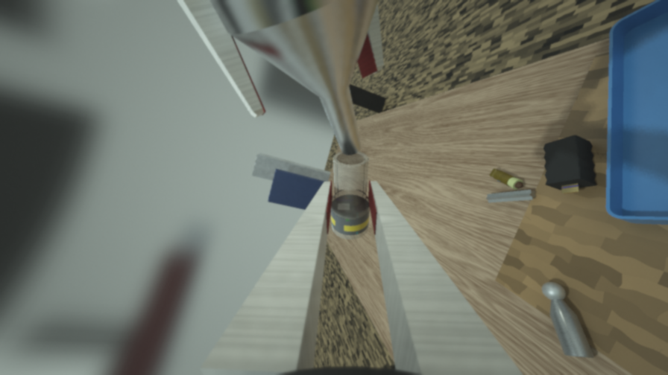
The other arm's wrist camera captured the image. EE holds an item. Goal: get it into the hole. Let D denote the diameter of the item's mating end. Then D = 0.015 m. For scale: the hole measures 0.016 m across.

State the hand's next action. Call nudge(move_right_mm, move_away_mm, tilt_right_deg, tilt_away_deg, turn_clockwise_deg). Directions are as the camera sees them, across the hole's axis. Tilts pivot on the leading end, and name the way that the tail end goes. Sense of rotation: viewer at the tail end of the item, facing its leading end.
nudge(-0.3, -7.9, 14, 15, 0)
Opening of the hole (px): [350, 157]
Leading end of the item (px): [351, 148]
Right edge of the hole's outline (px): [365, 157]
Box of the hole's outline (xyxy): [336, 151, 365, 164]
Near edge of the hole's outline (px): [350, 164]
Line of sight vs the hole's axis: 63°
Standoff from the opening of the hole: 2 mm
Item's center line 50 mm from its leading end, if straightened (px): [352, 49]
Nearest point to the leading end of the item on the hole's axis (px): [350, 154]
